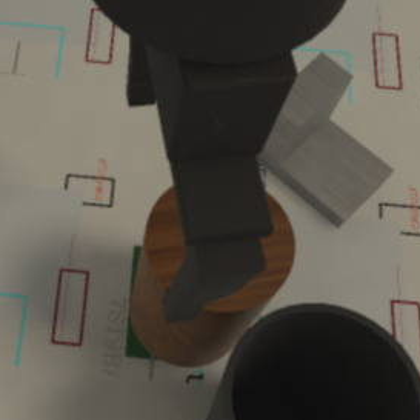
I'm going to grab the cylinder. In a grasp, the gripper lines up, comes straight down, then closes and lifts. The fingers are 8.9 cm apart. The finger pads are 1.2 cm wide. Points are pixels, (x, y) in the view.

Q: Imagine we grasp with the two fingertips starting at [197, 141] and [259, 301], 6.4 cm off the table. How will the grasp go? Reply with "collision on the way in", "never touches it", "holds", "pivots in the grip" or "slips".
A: collision on the way in
